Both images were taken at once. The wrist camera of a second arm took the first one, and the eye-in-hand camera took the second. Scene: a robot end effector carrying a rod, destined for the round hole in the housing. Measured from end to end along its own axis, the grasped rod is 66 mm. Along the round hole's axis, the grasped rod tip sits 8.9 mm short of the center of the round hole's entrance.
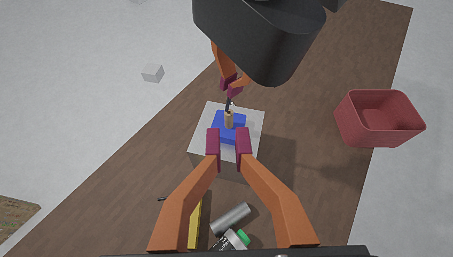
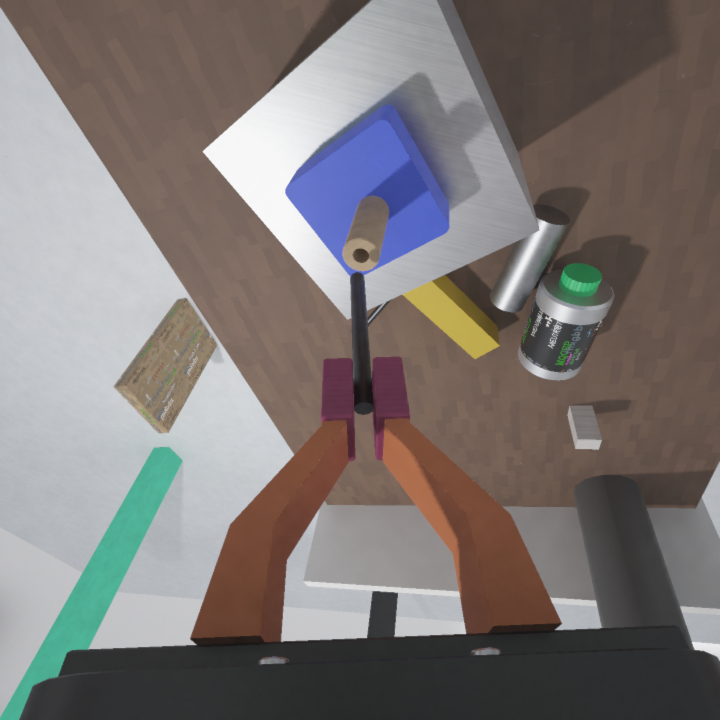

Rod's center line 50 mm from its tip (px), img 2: (361, 369)
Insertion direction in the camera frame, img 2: [0.15, -0.70, 0.70]
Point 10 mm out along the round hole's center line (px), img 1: (228, 108)
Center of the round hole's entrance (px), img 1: (228, 112)
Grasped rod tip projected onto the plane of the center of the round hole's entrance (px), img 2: (360, 266)
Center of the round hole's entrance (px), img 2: (360, 255)
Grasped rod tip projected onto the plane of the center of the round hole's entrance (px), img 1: (226, 113)
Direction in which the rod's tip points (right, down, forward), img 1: [-0.10, 0.42, 0.90]
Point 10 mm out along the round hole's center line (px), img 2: (357, 269)
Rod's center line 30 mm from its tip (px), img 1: (228, 99)
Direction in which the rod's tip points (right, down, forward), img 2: [-0.03, -0.71, 0.70]
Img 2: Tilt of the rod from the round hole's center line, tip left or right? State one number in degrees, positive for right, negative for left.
-10
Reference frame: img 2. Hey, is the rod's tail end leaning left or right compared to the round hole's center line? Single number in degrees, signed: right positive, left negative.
+10
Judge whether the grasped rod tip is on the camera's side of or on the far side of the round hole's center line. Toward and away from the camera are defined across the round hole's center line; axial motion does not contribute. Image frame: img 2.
Far side
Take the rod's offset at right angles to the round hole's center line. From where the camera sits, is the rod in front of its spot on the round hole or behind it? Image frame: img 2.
behind
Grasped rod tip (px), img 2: (357, 278)
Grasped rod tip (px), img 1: (226, 110)
